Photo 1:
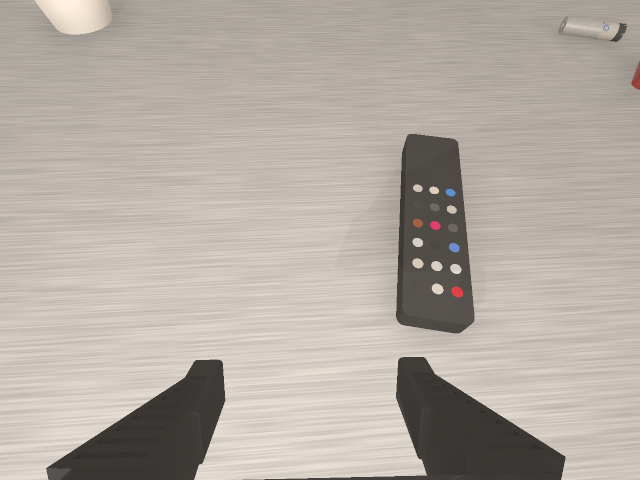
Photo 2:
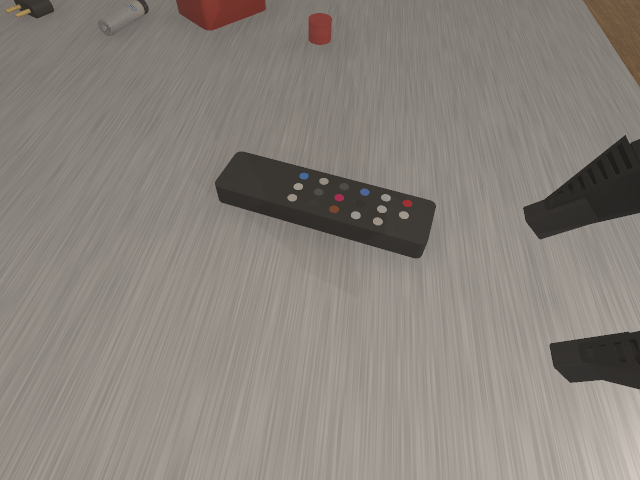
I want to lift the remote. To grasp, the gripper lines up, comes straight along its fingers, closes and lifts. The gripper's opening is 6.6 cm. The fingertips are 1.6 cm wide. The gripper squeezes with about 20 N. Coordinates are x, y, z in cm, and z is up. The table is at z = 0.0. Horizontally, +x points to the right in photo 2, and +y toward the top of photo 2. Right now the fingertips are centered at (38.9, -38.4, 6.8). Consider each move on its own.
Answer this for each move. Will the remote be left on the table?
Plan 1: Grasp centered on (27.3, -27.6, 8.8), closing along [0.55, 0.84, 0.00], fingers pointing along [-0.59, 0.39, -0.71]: Yes.
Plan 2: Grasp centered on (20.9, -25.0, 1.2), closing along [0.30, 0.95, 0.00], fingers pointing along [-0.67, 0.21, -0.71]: No.
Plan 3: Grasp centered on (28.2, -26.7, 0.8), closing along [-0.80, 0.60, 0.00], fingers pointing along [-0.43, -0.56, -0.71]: Yes.
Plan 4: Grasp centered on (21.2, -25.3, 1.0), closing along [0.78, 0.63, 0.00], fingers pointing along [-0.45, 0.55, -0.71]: Yes.
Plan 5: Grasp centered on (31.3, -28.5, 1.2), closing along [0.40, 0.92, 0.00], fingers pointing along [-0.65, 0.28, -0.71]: No.
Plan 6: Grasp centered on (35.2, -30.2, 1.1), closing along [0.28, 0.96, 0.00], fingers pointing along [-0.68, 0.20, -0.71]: No.
